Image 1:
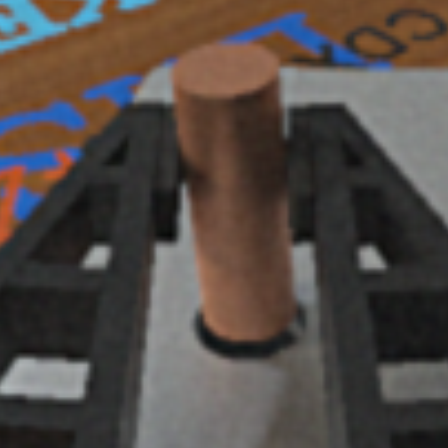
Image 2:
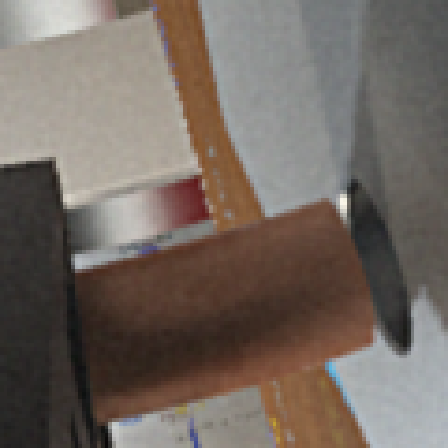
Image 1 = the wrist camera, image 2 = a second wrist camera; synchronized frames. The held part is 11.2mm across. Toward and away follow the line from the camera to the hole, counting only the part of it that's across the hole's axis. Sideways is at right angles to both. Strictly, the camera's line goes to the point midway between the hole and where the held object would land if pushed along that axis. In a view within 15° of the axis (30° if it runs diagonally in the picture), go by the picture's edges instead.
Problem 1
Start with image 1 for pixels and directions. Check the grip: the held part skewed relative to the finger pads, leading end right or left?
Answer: right

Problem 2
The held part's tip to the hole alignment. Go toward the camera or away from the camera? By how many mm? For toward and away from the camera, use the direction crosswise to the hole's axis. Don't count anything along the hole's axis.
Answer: 0.3 mm toward

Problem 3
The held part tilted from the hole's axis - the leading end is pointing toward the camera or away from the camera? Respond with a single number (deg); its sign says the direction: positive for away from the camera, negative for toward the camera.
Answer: -1
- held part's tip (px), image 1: (249, 308)
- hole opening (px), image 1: (249, 321)
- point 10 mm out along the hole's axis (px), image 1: (244, 260)
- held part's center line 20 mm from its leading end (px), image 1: (236, 176)
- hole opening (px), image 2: (373, 266)
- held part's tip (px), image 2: (347, 272)
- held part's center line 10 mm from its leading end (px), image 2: (203, 318)
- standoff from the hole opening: 1.8 mm
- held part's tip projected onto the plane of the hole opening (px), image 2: (372, 263)
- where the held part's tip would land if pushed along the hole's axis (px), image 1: (250, 319)
